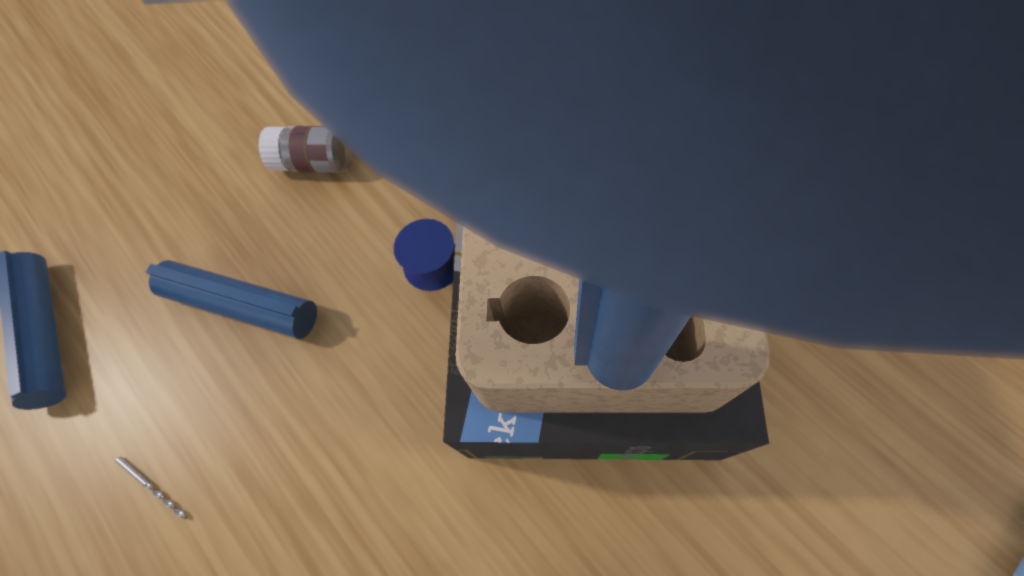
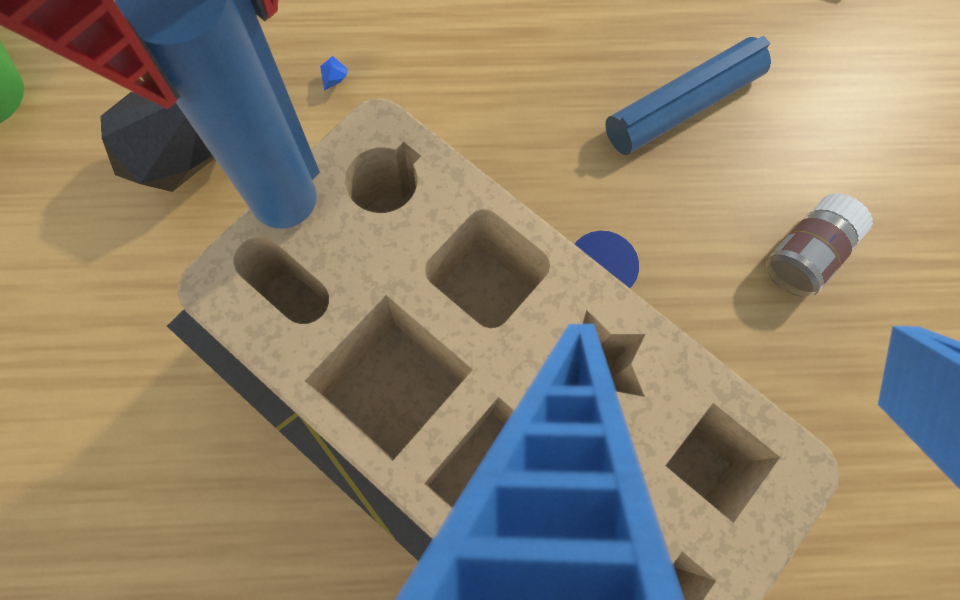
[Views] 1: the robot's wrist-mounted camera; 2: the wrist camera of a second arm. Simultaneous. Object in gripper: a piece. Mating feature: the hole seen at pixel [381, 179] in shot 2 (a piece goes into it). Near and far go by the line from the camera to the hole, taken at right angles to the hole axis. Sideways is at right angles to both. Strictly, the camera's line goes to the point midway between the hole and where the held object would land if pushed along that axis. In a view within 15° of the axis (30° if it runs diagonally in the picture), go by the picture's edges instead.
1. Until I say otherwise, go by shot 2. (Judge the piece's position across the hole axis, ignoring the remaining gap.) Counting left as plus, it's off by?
32 mm

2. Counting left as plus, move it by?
-32 mm
